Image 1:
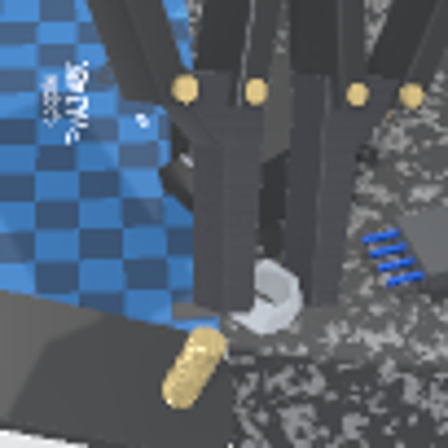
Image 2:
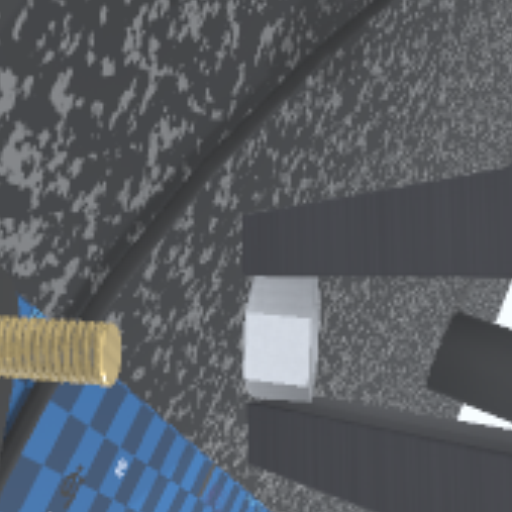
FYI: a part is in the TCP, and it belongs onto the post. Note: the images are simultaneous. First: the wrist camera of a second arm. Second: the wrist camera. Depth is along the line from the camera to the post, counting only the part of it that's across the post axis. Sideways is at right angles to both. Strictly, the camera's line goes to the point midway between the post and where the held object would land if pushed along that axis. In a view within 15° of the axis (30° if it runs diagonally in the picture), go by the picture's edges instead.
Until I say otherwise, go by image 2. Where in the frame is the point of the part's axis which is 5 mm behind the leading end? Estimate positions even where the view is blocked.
[297, 339]
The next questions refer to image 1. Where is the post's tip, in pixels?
[209, 339]
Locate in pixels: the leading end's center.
[257, 307]
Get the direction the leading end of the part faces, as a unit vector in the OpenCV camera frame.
[-0.38, 0.59, 0.71]
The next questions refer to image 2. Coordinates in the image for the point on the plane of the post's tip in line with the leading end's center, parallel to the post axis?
[123, 327]
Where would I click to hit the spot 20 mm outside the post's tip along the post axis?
[287, 367]
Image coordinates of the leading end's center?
[251, 334]
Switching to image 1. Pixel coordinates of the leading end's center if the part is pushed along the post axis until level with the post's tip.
[229, 353]
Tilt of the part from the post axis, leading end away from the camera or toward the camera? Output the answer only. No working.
away
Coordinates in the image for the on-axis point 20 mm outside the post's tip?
[245, 278]
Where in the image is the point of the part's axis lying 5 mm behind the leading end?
[266, 292]
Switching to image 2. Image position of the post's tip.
[112, 354]
